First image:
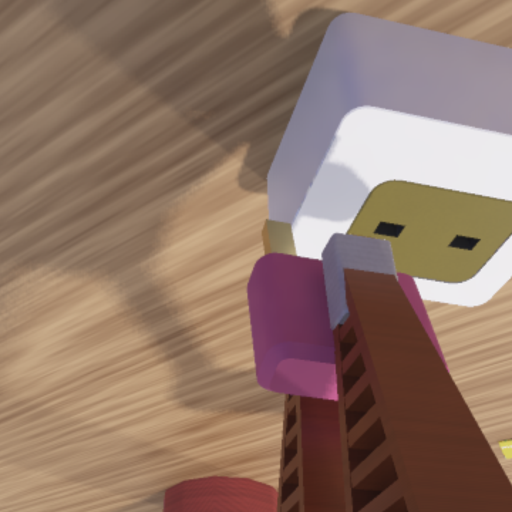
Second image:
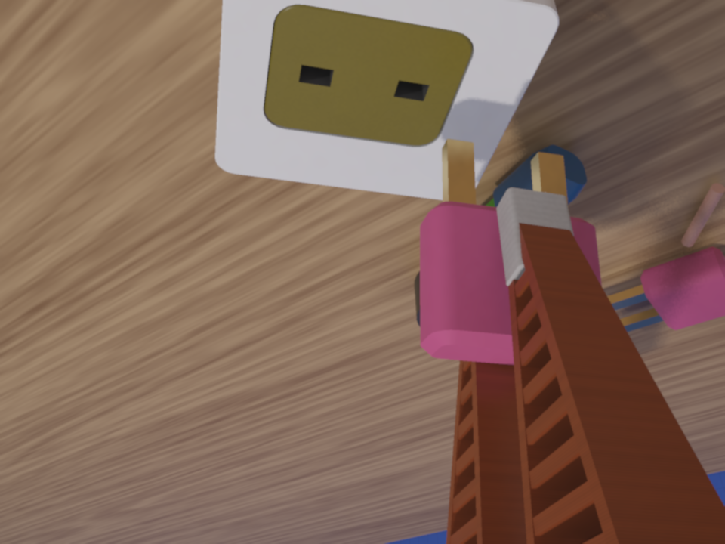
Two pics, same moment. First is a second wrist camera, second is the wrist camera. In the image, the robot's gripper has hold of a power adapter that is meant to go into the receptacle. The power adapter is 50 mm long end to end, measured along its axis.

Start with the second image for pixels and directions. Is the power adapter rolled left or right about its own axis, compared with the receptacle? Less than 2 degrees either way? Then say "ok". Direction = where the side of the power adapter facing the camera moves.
ok
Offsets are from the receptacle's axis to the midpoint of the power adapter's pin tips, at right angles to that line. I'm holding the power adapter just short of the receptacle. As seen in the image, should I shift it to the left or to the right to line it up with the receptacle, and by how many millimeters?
To the left, 29.7 mm
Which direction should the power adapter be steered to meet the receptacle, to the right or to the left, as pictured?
It should be steered to the left.
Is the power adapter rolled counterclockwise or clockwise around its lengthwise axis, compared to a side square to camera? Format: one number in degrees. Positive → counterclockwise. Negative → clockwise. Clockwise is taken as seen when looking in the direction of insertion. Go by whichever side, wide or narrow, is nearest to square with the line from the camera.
-24
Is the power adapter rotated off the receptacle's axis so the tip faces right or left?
right
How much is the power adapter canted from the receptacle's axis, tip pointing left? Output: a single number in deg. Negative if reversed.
-4
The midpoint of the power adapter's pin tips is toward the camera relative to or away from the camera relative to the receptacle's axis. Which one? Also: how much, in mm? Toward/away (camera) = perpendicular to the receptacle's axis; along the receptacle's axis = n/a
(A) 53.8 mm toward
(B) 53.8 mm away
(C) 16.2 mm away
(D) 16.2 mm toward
C
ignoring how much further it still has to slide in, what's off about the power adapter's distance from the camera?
it's too far
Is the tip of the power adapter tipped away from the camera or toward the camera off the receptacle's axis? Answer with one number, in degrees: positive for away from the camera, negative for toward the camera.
-11
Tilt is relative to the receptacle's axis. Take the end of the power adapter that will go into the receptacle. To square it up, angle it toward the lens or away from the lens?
Away from the lens
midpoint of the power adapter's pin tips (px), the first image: (318, 233)
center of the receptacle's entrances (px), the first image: (427, 236)
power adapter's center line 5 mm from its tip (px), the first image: (321, 246)
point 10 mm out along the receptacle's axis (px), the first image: (433, 264)
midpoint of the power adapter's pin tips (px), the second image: (502, 150)
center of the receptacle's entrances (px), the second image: (364, 83)
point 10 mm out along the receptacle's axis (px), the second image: (365, 114)
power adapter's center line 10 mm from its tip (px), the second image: (504, 188)
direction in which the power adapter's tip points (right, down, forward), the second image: [0.02, -0.92, 0.38]
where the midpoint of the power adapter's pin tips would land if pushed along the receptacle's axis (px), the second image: (497, 119)
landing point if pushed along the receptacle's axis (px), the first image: (315, 204)
